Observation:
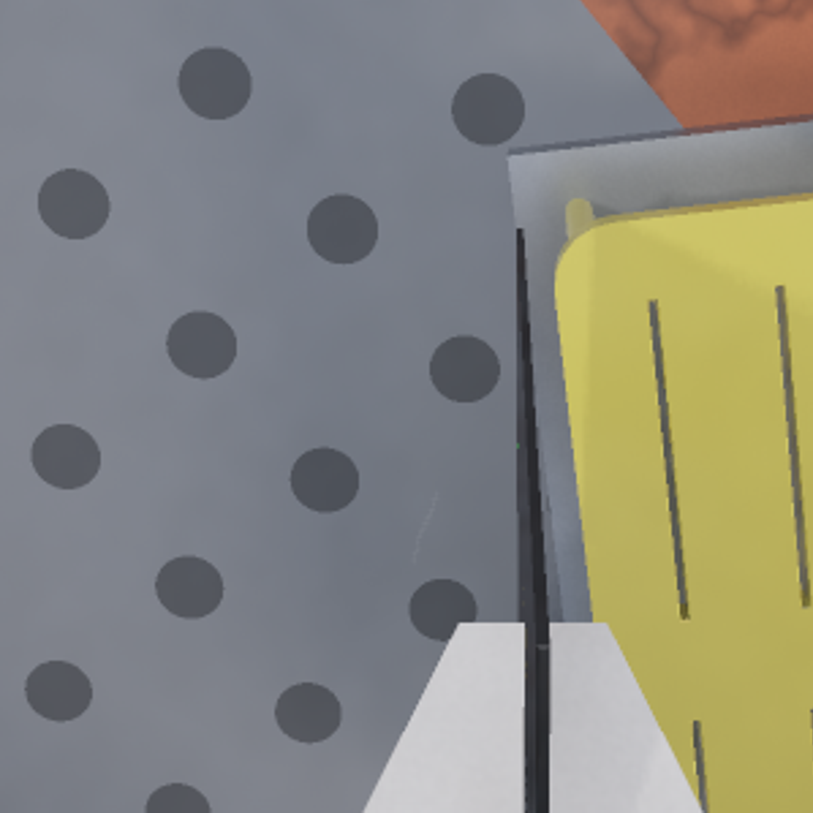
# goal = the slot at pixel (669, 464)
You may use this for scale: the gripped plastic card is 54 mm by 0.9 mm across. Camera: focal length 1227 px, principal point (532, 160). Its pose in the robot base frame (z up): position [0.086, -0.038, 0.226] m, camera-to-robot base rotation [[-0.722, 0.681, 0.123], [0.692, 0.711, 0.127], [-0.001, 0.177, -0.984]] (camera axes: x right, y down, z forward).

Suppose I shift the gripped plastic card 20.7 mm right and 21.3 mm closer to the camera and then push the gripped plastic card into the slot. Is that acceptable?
No. That move goes the wrong way. Swing the gripped plastic card's back end 4.6° closer to the camera, pivoting on its tip. Roll it 6.6° counterclockwise, as seen from its back end. Shift the gripped plastic card 20.7 mm right and 21.3 mm farther from the camera. Then guide it straight in.
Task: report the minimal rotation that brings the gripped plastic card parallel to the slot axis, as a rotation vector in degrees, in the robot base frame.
[4, -2, 0]
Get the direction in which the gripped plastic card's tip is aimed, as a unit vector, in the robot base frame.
[-0.03, -0.07, -1.00]
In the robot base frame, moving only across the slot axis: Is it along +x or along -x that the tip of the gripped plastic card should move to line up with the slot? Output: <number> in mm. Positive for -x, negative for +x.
+4.2
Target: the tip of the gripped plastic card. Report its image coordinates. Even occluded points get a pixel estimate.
(520, 417)
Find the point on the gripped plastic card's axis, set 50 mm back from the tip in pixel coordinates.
(529, 652)
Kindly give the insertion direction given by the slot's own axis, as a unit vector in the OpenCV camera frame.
[0.00, -0.18, 0.98]
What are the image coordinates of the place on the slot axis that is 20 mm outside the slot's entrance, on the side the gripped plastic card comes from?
(684, 522)
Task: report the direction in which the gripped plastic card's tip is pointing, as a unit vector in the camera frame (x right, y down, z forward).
[-0.03, -0.25, 0.97]
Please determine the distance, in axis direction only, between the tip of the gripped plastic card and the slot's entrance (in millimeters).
25.8 mm
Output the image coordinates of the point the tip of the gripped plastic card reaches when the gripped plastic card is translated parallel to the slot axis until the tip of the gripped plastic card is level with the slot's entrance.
(522, 354)
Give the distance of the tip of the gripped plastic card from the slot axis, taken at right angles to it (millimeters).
29.7 mm
